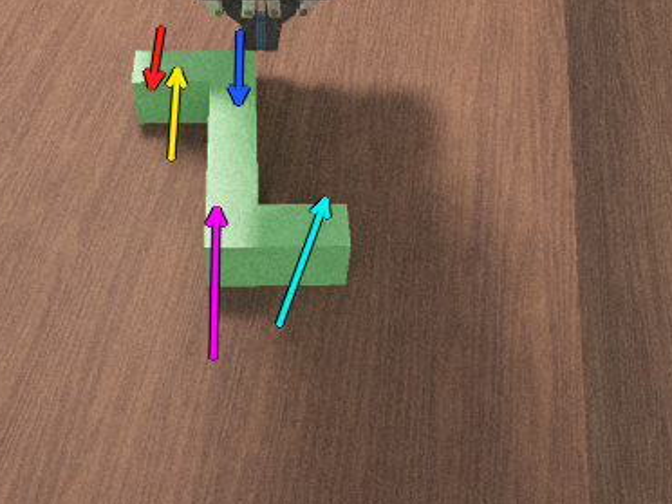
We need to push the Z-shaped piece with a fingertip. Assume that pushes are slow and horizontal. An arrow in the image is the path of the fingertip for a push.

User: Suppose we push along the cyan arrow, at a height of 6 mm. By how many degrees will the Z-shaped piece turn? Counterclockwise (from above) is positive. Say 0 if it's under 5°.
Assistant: 19

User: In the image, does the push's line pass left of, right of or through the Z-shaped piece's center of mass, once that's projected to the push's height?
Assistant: Right of it

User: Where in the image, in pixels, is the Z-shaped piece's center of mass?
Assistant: [233, 159]

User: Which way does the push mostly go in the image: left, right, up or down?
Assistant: up

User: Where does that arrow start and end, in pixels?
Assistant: From [279, 324] to [325, 200]
